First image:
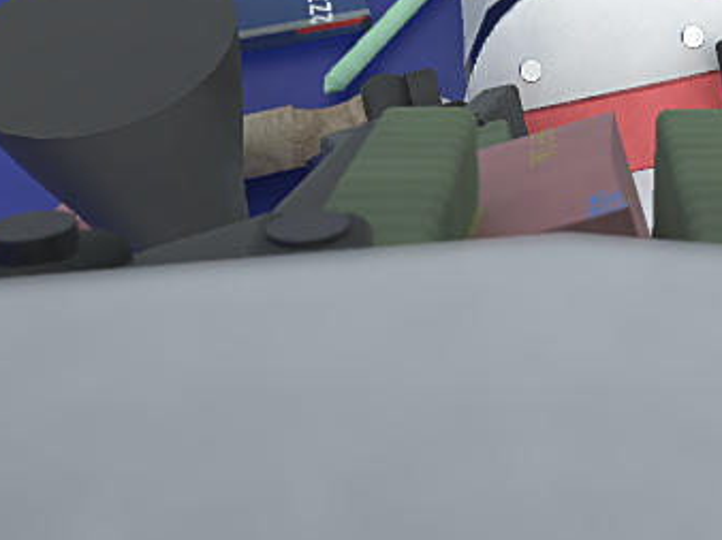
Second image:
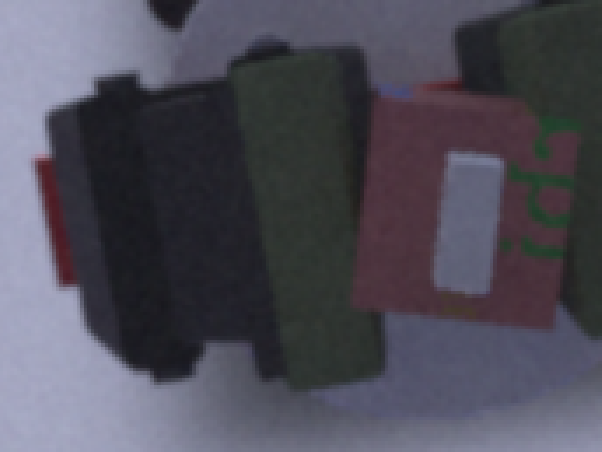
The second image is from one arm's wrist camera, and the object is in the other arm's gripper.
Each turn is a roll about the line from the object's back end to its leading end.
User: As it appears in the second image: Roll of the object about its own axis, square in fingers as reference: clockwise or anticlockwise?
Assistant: clockwise
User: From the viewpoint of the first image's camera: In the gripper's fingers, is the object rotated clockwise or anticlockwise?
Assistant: anticlockwise
